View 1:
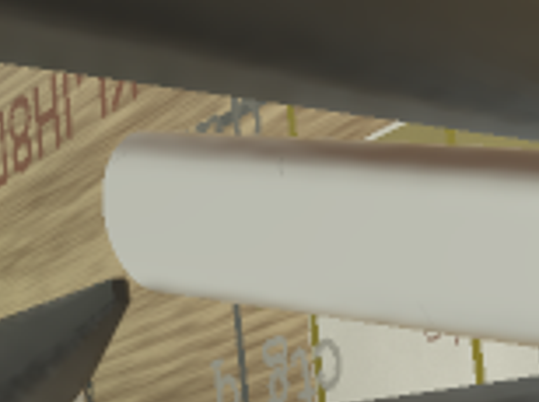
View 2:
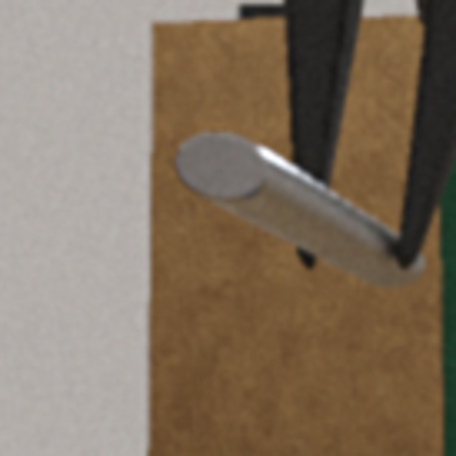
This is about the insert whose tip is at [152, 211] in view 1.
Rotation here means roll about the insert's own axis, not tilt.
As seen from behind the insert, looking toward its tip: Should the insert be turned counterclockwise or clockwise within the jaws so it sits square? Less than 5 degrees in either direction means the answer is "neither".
clockwise
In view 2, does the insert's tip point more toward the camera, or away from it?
toward
